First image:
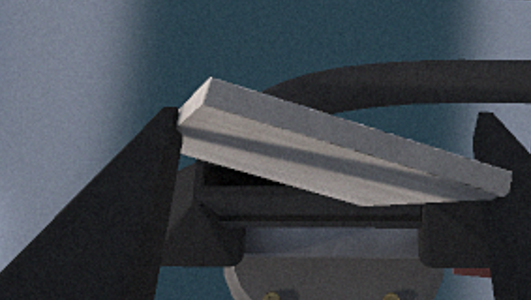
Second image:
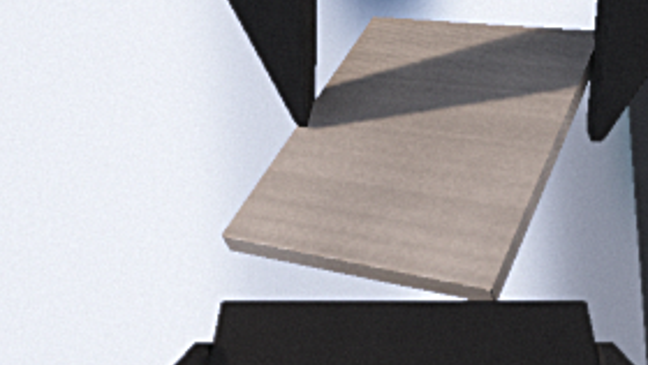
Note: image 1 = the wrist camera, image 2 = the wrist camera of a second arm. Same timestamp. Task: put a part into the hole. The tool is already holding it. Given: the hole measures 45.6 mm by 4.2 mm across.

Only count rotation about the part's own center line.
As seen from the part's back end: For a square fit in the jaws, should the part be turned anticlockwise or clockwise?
Anticlockwise

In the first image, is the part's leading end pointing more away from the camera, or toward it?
Away
